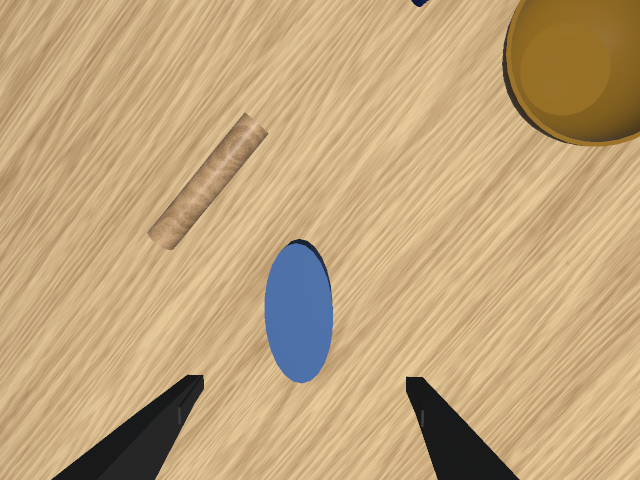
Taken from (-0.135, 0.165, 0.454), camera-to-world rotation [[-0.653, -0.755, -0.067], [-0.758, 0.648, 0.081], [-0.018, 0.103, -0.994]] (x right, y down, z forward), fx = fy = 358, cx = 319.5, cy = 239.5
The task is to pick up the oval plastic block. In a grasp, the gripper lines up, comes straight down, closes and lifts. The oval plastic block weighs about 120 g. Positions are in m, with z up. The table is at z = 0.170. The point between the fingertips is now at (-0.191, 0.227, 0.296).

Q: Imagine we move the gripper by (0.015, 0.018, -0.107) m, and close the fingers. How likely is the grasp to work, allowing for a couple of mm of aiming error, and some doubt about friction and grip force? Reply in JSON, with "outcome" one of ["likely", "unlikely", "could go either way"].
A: {"outcome": "likely"}
